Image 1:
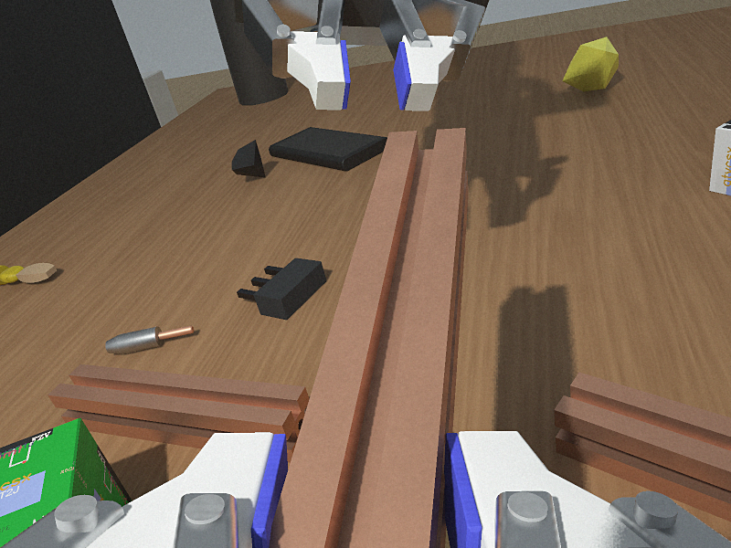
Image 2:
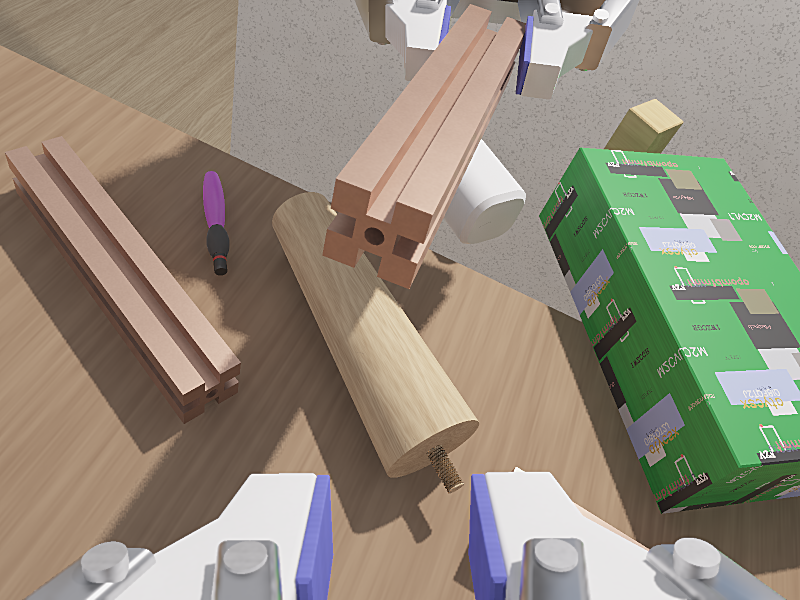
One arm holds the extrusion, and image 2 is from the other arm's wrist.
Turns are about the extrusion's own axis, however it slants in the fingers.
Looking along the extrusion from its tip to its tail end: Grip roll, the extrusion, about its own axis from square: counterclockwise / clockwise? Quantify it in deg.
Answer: clockwise, 8 degrees
